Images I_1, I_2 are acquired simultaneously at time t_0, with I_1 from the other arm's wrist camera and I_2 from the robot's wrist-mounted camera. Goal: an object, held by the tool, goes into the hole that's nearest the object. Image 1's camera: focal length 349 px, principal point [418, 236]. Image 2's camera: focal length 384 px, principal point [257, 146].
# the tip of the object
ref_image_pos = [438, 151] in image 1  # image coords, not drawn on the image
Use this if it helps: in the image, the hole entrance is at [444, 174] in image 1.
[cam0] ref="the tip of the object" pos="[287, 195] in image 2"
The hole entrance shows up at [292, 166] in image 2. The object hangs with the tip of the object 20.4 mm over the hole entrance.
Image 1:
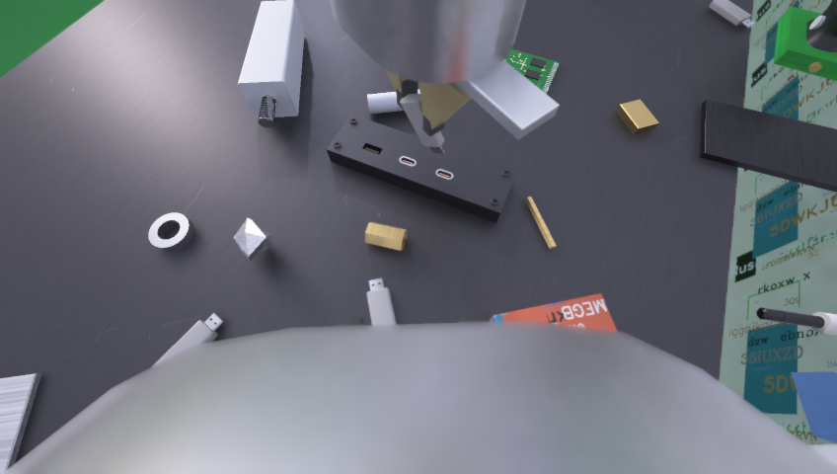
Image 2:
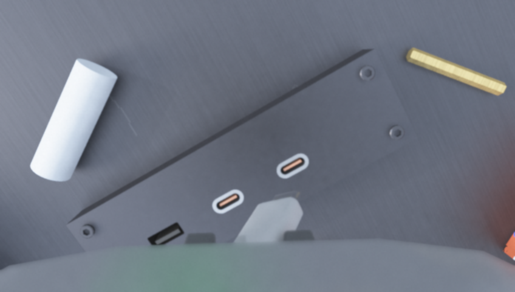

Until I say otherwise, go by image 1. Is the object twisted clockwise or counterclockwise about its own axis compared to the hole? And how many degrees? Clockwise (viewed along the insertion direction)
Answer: Clockwise, 5°

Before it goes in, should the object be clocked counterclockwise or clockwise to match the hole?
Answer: counterclockwise

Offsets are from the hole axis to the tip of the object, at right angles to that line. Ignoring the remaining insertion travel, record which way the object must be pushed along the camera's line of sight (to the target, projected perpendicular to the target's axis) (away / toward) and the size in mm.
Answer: Toward, 1 mm

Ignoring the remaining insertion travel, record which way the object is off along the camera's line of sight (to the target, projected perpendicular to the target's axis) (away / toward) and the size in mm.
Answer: Away, 1 mm

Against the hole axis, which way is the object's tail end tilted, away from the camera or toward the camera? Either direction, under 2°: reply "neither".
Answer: Away

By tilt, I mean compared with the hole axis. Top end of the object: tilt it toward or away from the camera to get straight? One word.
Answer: toward

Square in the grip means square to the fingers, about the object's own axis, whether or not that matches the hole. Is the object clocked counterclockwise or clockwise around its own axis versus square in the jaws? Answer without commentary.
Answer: Counterclockwise
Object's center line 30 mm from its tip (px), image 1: [417, 109]
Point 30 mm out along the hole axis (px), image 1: [447, 142]
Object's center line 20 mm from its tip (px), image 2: [263, 239]
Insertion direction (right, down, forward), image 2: [-0.02, -0.23, 0.97]
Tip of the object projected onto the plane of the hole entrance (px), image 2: [281, 174]
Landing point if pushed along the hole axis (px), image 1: [437, 172]
